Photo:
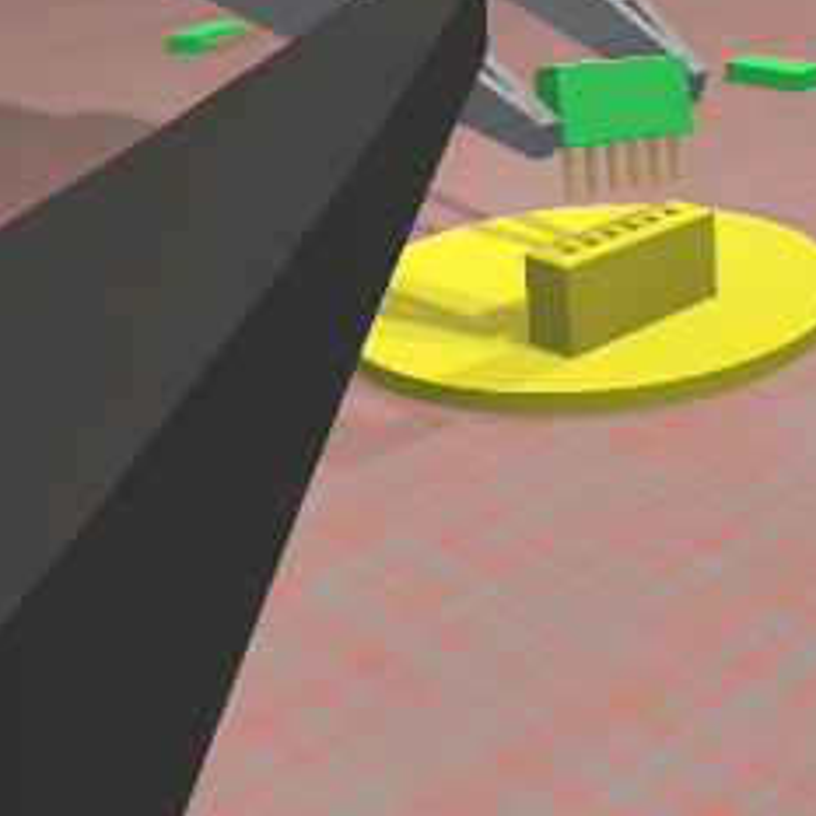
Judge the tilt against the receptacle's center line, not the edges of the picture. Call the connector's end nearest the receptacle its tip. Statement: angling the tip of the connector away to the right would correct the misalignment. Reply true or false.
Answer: false
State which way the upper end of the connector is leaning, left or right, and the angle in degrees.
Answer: Left, 4 degrees
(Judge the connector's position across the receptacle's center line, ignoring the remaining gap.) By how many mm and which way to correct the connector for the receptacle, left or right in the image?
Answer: 1.2 mm left
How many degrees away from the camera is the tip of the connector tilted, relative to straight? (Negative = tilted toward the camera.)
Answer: -15°
